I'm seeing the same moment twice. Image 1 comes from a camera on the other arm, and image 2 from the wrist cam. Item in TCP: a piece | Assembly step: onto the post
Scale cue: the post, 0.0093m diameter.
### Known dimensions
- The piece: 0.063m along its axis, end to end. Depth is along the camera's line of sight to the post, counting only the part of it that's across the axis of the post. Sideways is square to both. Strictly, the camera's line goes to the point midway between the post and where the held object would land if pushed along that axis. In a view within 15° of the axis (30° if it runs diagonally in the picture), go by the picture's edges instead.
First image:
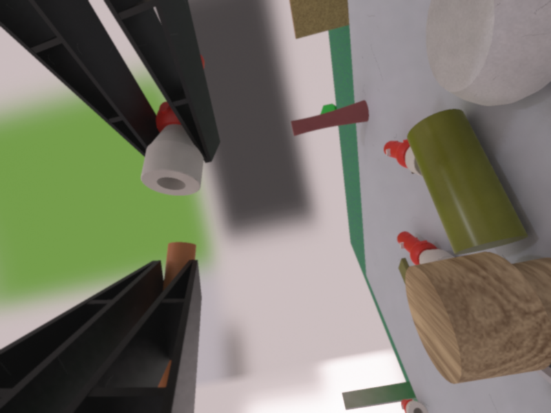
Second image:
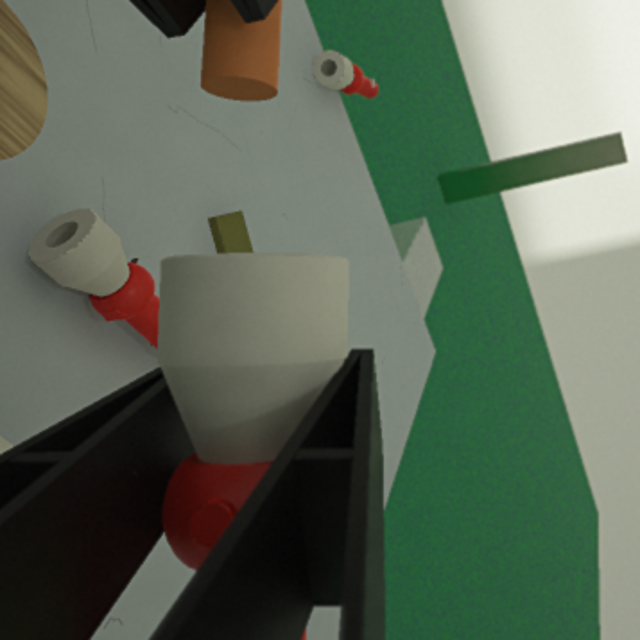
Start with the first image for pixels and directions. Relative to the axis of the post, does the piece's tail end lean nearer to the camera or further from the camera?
Further
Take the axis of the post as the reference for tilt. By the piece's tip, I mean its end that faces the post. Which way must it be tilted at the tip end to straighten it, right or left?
right
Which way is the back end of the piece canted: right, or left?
It's canted right.
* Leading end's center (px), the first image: x=171, y=183
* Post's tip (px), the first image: x=182, y=244
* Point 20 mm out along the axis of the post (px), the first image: x=187, y=191
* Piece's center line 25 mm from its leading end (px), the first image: x=180, y=128
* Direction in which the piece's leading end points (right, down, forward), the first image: [0.00, 0.92, -0.39]
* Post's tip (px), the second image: x=239, y=89
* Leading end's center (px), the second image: x=258, y=259
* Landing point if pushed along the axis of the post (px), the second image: x=267, y=79
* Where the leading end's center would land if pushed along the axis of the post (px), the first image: x=164, y=244
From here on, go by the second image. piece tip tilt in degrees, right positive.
-2
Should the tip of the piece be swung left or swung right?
It should be swung right.
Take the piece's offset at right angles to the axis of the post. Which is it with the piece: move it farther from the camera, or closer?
Move it farther from the camera, 4.9 mm.
